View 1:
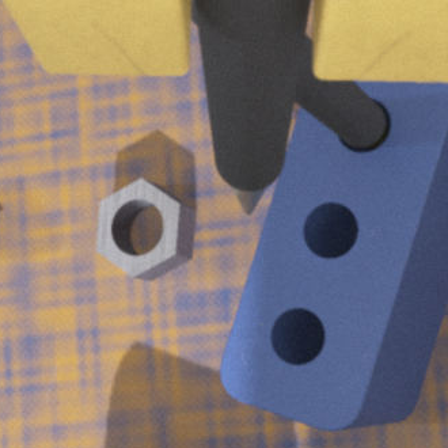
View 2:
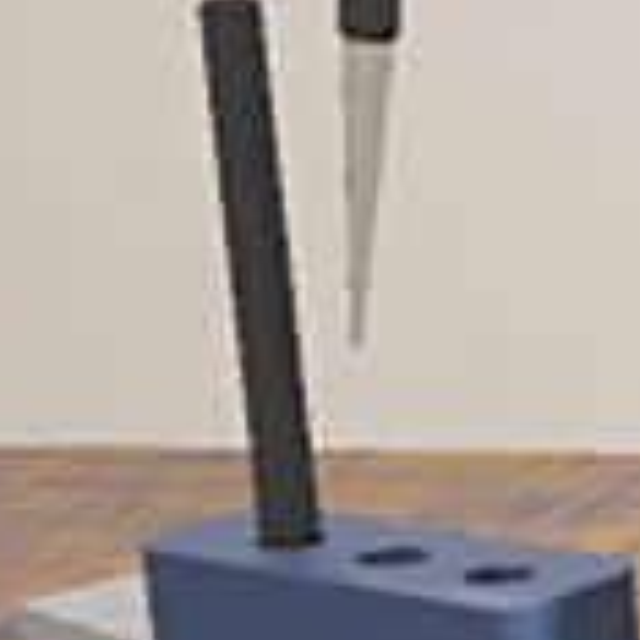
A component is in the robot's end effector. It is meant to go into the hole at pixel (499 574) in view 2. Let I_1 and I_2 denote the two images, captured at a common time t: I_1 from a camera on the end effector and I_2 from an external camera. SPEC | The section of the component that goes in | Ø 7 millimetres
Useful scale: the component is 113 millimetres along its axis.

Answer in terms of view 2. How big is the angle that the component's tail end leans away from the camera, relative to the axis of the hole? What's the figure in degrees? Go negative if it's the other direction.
17.5
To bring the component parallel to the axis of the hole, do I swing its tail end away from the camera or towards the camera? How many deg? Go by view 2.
Towards, 17.5°
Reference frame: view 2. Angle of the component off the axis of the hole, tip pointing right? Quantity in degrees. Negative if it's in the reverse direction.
-8.3
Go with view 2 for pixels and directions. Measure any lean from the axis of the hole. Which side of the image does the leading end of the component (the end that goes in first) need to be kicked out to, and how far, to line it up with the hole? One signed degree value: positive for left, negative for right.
-8.3°
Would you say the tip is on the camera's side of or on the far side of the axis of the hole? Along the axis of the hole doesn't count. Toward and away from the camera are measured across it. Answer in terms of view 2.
Far side
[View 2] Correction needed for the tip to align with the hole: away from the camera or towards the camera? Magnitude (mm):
Towards, 9 mm
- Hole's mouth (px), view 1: (297, 336)
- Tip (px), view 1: (248, 210)
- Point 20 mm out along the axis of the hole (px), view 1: (261, 331)
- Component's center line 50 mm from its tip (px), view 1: (249, 140)
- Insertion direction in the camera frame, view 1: [0.30, 0.11, 0.95]
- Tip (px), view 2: (355, 348)
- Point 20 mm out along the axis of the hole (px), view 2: (484, 425)
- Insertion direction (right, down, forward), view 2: [0.05, 0.93, 0.37]
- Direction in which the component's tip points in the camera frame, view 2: [-0.05, 1.00, 0.05]
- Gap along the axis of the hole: 30 mm
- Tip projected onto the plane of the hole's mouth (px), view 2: (379, 567)
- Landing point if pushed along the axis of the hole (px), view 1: (303, 234)
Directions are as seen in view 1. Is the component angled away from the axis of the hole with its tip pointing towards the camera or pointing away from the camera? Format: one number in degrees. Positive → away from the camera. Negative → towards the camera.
18.4
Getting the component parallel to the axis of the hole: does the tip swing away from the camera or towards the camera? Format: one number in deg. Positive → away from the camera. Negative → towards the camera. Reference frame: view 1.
-18.4
